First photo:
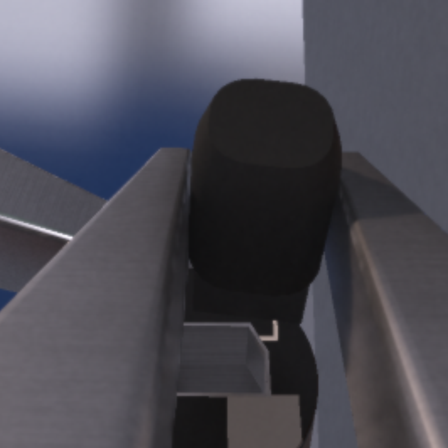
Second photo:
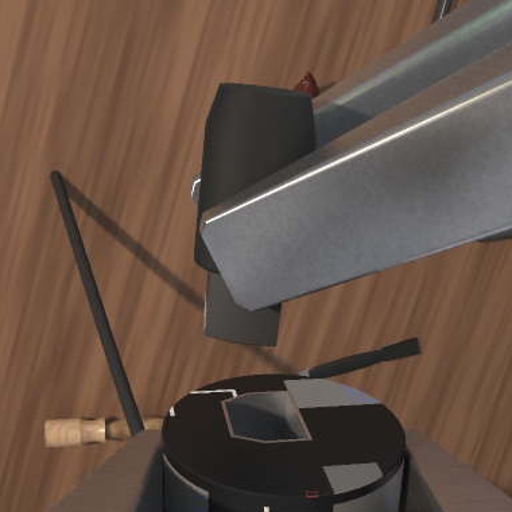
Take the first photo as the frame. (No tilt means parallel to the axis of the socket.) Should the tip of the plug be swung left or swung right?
It should be swung right.
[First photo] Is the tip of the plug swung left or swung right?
It's swung left.
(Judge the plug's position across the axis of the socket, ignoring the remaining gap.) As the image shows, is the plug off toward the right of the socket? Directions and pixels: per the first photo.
Yes
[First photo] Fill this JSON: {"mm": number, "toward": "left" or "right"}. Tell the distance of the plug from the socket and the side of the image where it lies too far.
{"mm": 5.0, "toward": "right"}
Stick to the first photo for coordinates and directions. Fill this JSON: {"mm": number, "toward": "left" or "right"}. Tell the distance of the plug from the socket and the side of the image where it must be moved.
{"mm": 5.0, "toward": "left"}
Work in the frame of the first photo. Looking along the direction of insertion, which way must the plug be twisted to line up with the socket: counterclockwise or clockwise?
counterclockwise
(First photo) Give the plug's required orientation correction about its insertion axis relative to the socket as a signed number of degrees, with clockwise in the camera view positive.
-6°
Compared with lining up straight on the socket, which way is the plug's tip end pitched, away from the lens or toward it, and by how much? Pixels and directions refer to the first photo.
Away from the lens, 5°
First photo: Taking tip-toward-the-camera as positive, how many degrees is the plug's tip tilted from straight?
-5 degrees
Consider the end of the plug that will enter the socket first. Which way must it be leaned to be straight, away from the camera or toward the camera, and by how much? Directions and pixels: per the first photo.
Toward the camera, 5°
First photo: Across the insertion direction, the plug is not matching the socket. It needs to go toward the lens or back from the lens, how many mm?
Toward the lens, 4.0 mm.
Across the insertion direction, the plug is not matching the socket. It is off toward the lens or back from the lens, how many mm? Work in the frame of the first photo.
Back from the lens, 4.0 mm.
